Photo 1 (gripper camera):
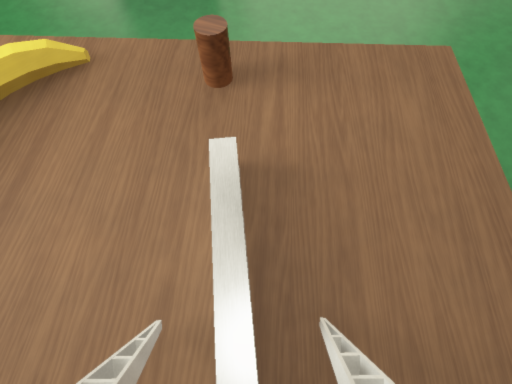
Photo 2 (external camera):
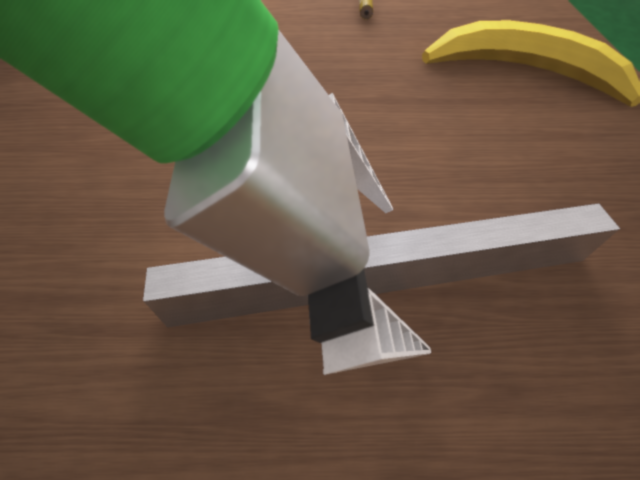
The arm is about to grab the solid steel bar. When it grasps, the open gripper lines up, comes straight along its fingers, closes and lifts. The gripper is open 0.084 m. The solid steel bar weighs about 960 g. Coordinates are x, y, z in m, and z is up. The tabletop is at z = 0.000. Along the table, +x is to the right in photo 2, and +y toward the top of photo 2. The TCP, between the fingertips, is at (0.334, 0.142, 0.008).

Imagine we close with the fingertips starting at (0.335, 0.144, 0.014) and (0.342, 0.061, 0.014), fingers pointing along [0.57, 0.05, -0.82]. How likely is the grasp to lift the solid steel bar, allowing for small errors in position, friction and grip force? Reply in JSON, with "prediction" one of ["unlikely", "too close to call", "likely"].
{"prediction": "unlikely"}
